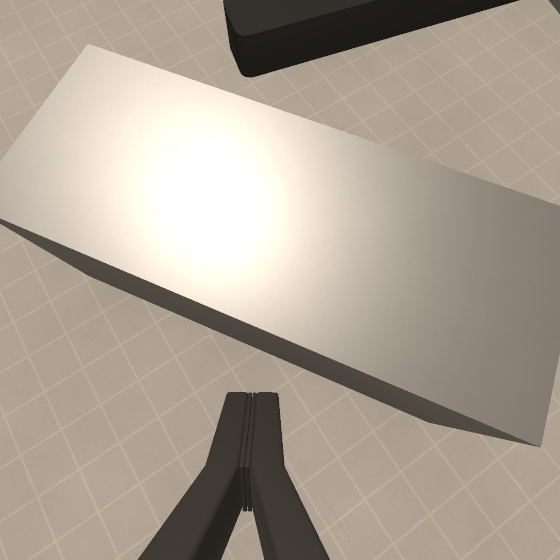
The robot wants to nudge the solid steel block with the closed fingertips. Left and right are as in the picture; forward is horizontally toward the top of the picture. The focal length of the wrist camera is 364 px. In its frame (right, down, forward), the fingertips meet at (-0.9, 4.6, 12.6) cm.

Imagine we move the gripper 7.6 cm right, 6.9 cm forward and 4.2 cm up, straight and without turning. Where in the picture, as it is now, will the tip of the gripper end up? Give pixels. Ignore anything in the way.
(508, 169)

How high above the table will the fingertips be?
5.9 cm

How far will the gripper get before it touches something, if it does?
About 1.5 cm

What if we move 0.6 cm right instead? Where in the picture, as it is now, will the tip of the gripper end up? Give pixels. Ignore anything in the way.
(271, 413)

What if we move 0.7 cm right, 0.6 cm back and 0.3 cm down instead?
(273, 431)

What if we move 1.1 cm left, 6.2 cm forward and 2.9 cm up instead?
(214, 213)

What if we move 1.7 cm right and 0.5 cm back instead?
(302, 430)

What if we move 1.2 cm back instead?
(252, 450)
